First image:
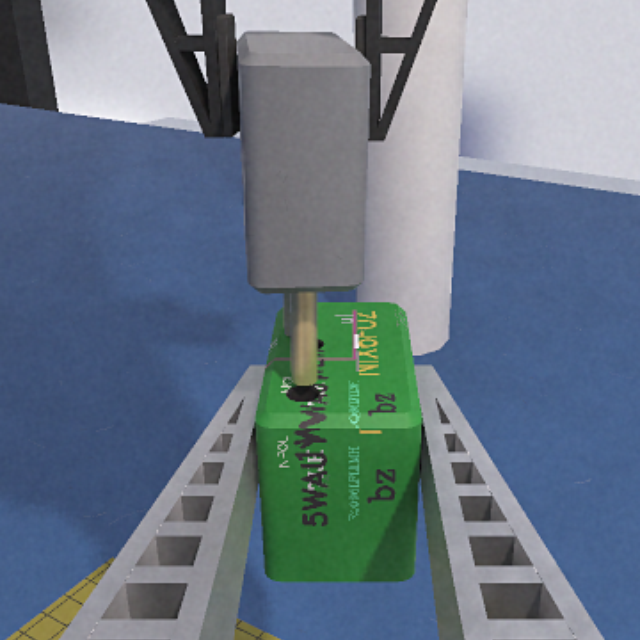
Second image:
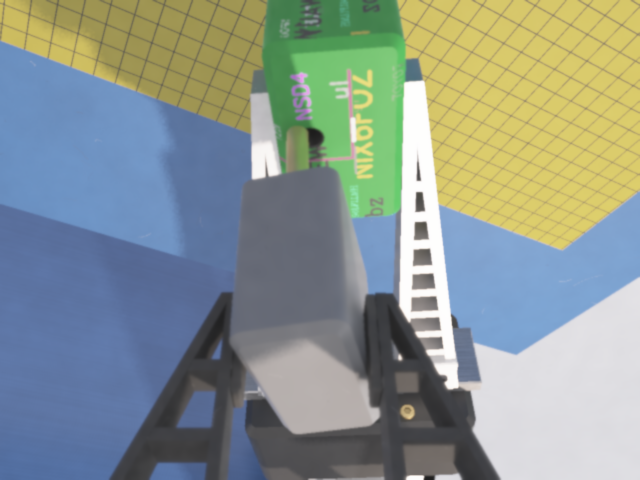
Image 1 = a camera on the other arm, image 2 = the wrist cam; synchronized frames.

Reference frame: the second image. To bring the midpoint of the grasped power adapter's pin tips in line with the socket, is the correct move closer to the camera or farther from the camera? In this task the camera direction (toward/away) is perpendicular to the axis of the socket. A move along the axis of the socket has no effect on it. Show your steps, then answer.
The second image: tip at [308, 165], socket at [314, 171]
The first image: tip at [299, 357], socket at [306, 367]
Let g be the gap along the axis, d the offset away from the second image's camera, and s the offset to the right in the second image
s ≈ -1.5 mm
In the second image it looks -1.2 mm out along the axis: 0.68 g + 0.73 d + 0.01 s = -1.2
In the first image it looks 1.8 mm out along the axis: 0.89 g - 0.45 d - 0.07 s = 1.8
Solving: g = 0.7 mm, d = -2.3 mm
Final answer: Farther
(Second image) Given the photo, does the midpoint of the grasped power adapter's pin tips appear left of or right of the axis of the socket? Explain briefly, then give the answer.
Tip at [308, 165], socket at [314, 171]
Gap along the axis ≈ 0.8 mm
Pushed straight in, it lands at [308, 163]
Its miss has a component of 6.7 px left
Scale that way ≈ 4.55 px/mm
Offset = 6.7 / 4.55 = 1.5 mm
Final answer: Left
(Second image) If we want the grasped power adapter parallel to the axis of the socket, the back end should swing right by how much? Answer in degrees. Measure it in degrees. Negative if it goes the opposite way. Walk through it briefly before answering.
Tip at [308, 165]
50 mm back along its center line: [312, 374]
If it were straight, that would be at [306, 374]
The difference has a component of 6.4 px right
At about 6.13 px/mm, that's 6.4 / 6.13 = 1.0 mm
Its back end leans asin(1.0 / 50) = 1° that way, so its tip points left
Final answer: -1
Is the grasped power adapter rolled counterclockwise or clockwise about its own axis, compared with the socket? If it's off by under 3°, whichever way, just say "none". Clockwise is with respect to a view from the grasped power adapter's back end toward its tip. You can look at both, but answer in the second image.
Counterclockwise
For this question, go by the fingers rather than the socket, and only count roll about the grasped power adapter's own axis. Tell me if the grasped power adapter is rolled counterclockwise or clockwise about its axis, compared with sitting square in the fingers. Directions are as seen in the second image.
Counterclockwise
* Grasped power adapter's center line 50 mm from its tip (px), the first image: [297, 61]
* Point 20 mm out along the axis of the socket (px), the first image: [303, 259]
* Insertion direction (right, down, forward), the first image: [0.00, 0.89, 0.45]
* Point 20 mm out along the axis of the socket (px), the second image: [314, 240]
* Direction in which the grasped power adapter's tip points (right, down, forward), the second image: [-0.03, -0.76, 0.65]
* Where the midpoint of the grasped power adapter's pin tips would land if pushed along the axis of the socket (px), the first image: [299, 361]
